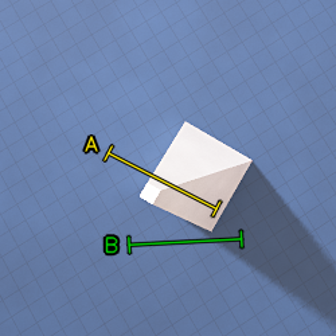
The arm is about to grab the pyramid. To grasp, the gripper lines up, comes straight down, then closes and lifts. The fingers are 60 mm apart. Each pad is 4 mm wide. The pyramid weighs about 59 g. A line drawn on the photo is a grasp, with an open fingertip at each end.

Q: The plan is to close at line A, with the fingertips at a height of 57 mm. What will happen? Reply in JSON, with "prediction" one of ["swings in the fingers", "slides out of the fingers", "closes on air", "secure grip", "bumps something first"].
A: {"prediction": "secure grip"}
